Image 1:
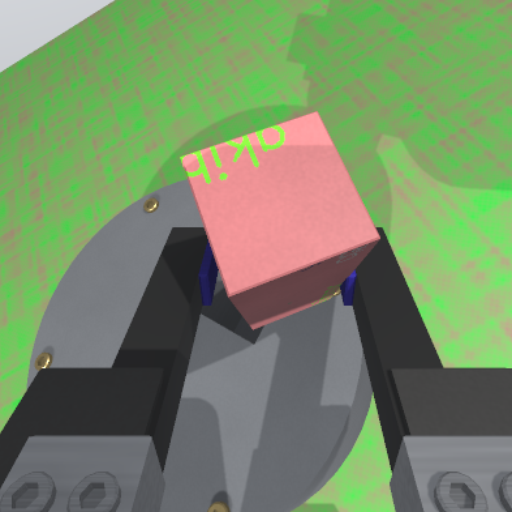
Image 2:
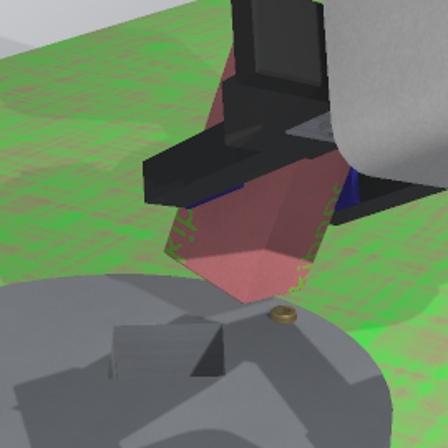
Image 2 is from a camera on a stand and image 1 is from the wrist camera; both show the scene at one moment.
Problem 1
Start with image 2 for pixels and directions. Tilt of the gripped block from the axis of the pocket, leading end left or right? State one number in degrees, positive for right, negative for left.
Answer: -19
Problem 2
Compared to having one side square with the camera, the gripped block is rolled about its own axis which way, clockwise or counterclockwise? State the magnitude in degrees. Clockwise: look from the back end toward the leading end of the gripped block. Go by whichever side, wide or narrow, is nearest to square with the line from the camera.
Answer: clockwise, 30°
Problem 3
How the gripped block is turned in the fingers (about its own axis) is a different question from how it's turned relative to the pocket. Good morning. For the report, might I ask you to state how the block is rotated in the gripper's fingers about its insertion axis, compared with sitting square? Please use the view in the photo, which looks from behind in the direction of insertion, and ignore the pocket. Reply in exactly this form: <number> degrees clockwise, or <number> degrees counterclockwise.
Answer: 21 degrees counterclockwise
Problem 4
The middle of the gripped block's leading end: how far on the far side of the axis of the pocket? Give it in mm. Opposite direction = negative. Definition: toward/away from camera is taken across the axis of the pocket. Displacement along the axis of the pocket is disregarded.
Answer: 7.8
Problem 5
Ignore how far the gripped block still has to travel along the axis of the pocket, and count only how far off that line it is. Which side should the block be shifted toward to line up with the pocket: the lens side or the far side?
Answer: the lens side
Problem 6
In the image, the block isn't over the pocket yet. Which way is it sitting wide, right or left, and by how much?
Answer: Right, 16.3 mm
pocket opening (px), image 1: (242, 293)
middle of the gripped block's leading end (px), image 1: (277, 276)
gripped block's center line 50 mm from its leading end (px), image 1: (276, 220)
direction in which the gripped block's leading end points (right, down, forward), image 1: [0.00, 0.33, 0.94]
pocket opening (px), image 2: (167, 349)
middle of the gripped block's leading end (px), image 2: (234, 272)
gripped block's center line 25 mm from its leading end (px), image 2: (269, 176)
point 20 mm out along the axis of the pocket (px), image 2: (164, 273)
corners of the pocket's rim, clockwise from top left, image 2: (113, 325), (222, 323), (225, 376), (107, 379)
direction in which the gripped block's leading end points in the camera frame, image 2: [-0.34, 0.84, 0.43]
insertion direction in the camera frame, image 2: [-0.01, 0.87, 0.50]
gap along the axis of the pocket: 16.4 mm
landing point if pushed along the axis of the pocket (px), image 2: (234, 333)
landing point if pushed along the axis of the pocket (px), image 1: (291, 292)
